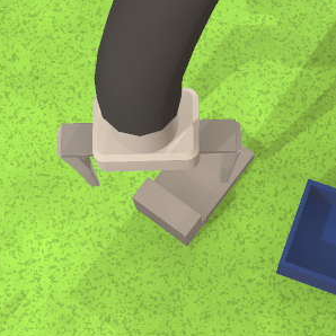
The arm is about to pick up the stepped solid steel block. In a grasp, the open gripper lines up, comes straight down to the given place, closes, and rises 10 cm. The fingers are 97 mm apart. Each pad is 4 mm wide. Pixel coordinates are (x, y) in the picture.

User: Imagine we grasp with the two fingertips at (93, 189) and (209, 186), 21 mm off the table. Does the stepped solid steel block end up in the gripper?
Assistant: No.
